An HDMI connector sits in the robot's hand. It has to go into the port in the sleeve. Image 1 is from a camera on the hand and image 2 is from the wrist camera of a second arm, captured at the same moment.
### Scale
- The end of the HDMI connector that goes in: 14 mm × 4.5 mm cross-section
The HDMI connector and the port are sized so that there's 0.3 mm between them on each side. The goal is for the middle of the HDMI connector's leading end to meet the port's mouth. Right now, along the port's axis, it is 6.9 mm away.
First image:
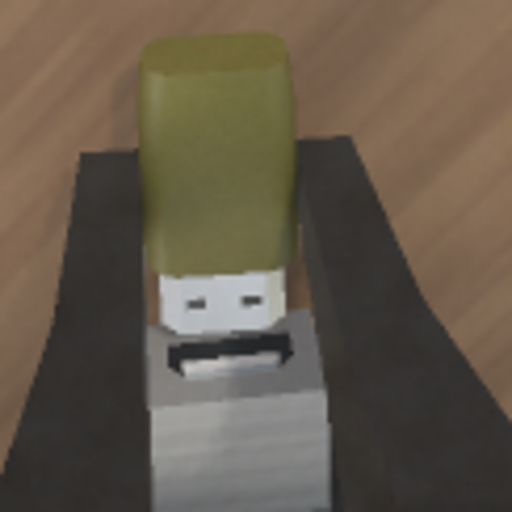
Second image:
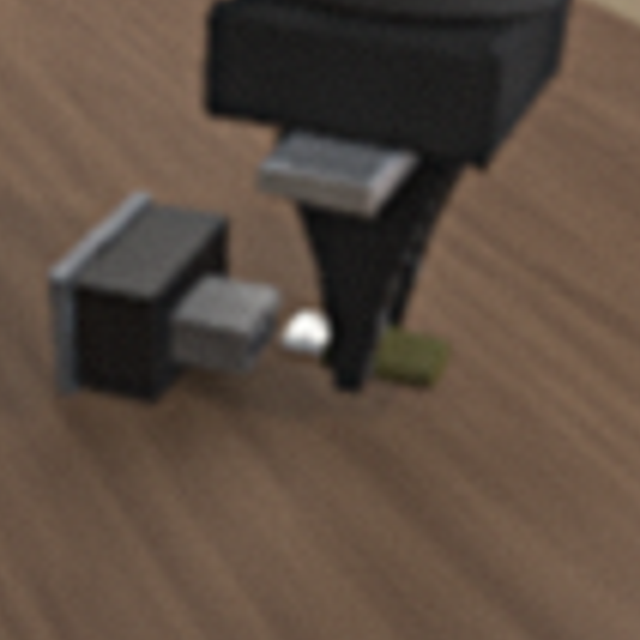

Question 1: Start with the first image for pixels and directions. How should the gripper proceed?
Shift the HDMI connector 0.6 mm right and 0.9 mm away from the camera. Then guide it straight in.
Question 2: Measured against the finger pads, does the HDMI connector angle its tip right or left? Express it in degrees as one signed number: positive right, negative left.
0
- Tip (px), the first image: (223, 317)
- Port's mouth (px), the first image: (230, 356)
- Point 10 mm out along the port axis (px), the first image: (227, 288)
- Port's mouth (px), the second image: (263, 331)
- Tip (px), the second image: (293, 332)
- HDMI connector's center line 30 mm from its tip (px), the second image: (420, 361)
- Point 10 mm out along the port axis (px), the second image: (305, 339)
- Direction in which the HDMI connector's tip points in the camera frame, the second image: [-0.96, -0.23, 0.12]
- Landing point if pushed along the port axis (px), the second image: (264, 326)
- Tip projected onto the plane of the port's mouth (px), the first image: (225, 363)
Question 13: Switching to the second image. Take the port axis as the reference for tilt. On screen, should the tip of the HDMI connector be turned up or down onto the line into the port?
down
